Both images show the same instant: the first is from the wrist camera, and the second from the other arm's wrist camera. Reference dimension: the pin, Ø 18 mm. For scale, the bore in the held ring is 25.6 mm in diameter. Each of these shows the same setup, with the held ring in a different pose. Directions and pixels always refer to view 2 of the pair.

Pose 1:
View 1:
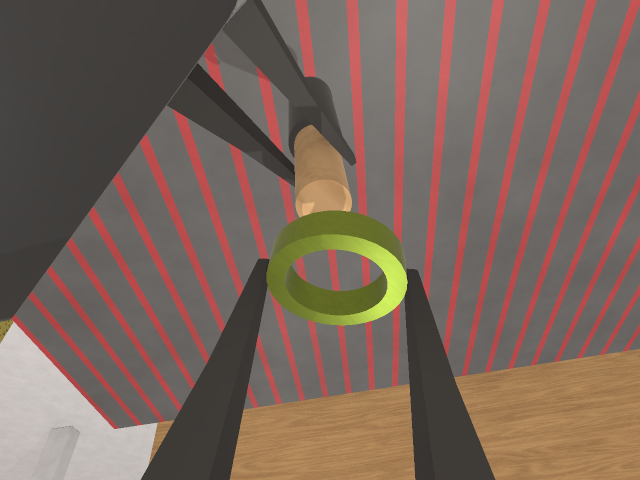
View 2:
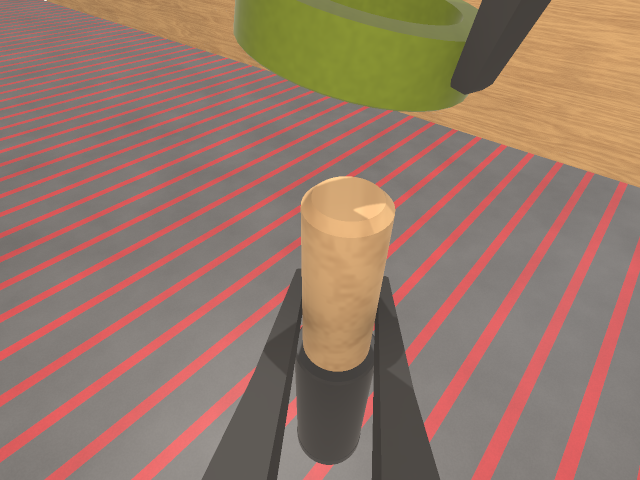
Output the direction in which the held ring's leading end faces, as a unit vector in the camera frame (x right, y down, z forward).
[-0.21, 0.71, 0.68]

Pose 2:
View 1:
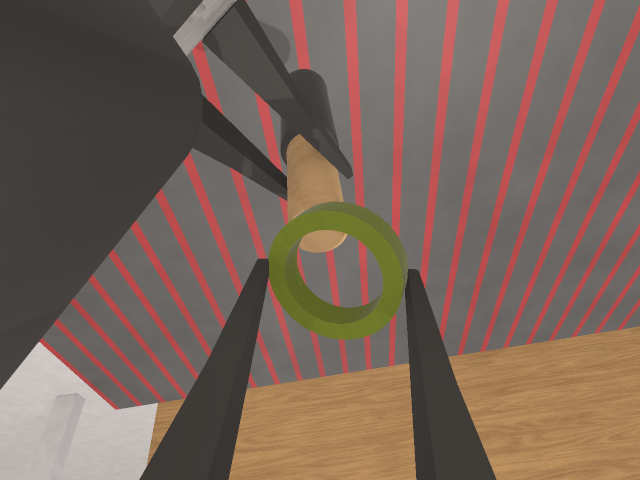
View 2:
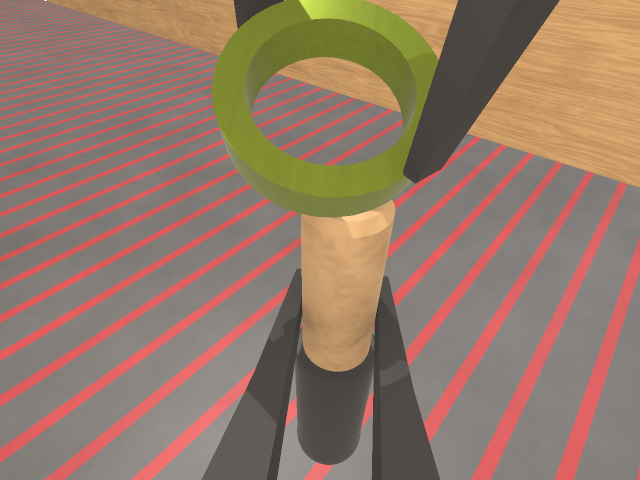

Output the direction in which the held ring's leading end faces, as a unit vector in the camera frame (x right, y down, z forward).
[-0.05, 0.28, 0.96]

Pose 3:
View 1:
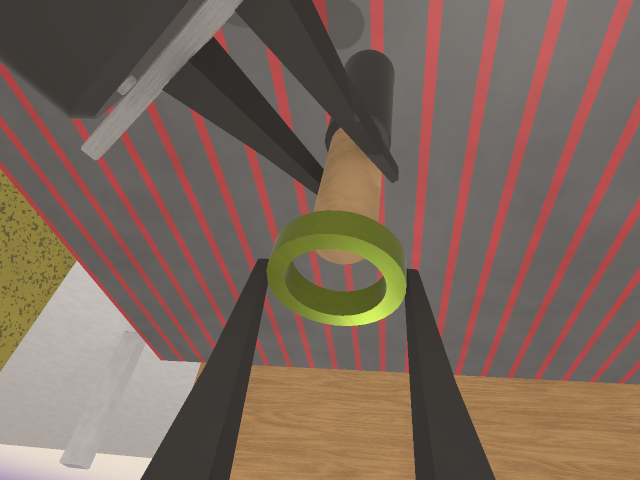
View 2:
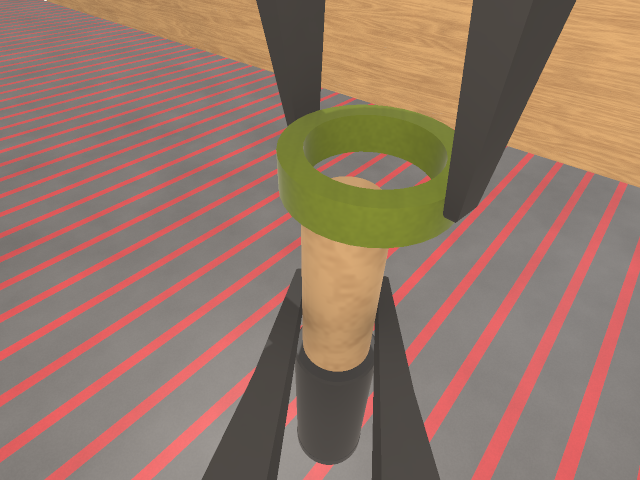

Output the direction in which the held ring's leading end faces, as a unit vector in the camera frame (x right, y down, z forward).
[-0.02, 0.73, 0.68]

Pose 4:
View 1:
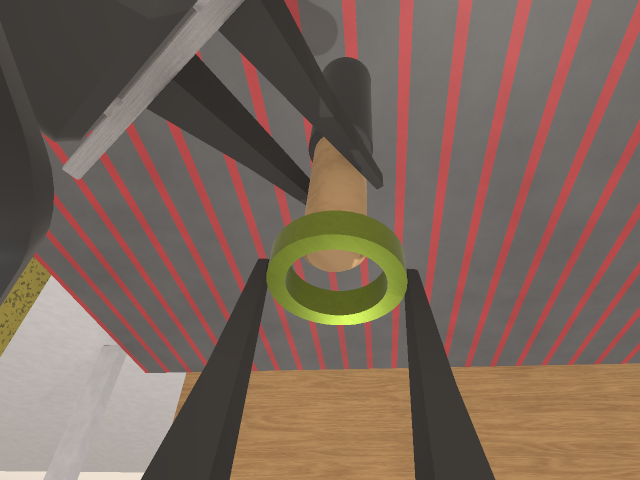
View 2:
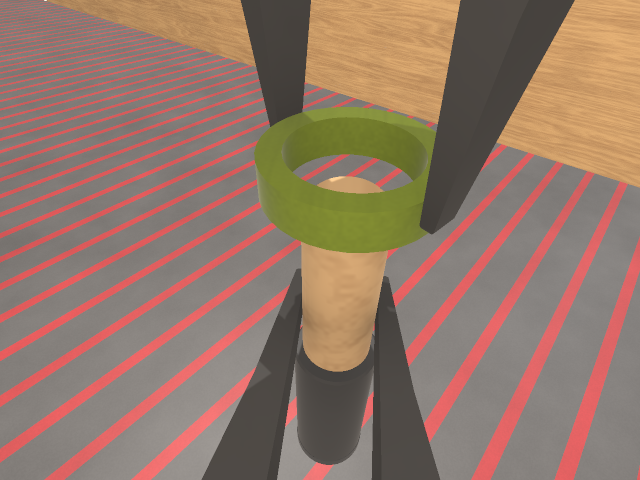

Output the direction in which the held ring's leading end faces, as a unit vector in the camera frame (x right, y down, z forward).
[-0.02, 0.73, 0.68]

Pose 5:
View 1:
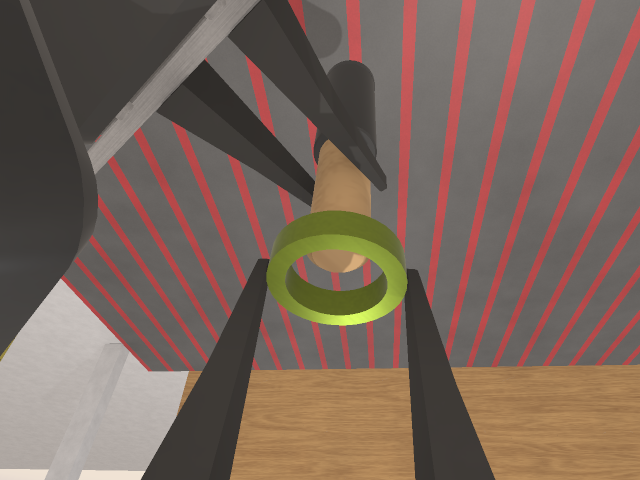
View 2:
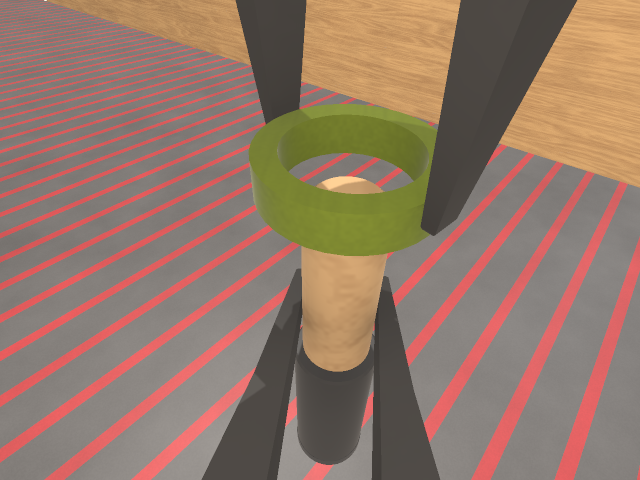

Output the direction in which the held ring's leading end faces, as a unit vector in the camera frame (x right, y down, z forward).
[-0.02, 0.73, 0.68]

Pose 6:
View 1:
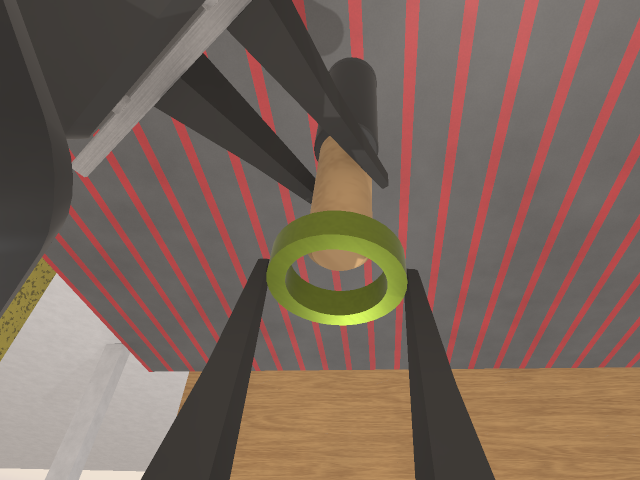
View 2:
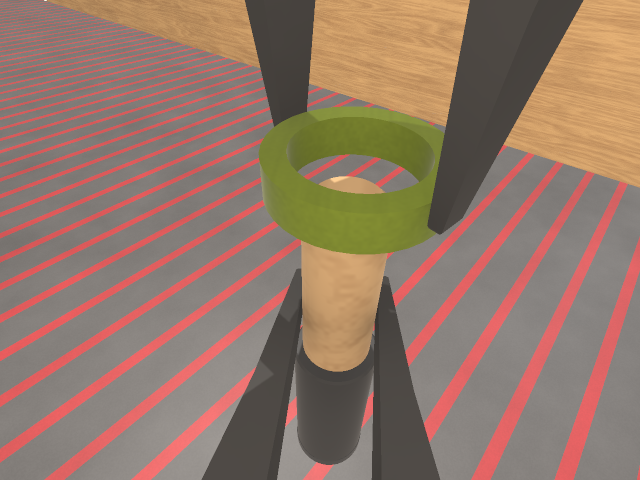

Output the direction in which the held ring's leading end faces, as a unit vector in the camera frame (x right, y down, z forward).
[-0.02, 0.73, 0.68]
